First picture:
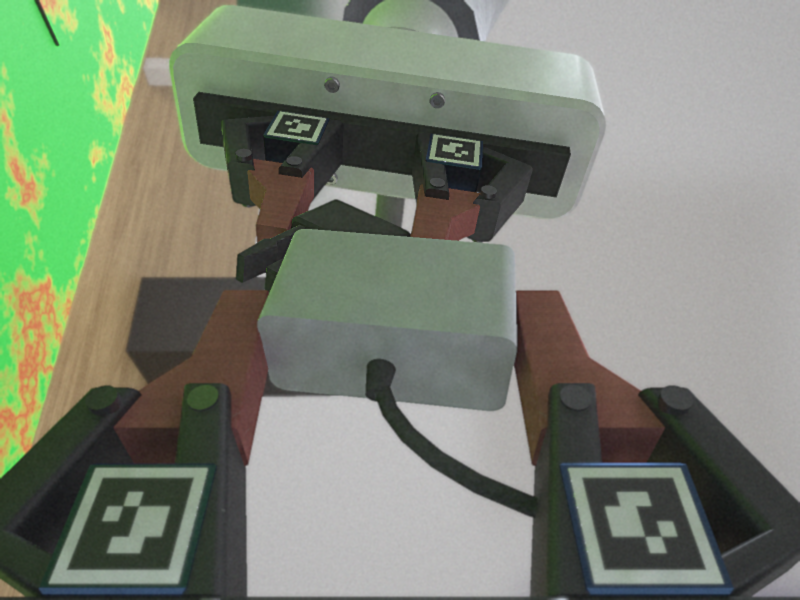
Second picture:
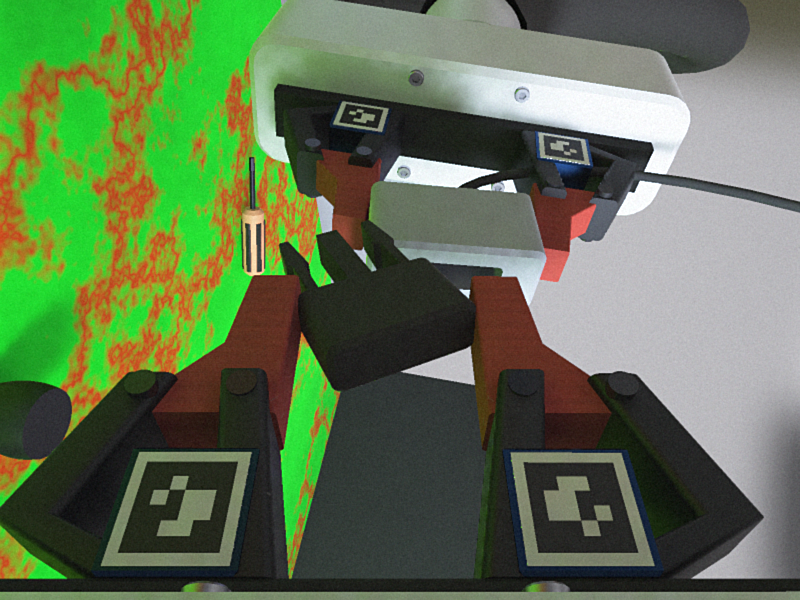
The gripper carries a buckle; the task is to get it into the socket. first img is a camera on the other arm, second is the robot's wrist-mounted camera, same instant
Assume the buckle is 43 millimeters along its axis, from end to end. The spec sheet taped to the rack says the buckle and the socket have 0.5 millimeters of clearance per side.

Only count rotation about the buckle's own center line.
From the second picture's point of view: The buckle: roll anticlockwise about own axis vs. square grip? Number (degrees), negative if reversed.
5

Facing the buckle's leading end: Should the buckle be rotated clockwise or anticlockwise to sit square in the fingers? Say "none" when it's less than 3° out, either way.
anticlockwise

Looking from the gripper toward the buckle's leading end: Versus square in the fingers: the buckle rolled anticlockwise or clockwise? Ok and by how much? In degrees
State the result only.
anticlockwise, 5°
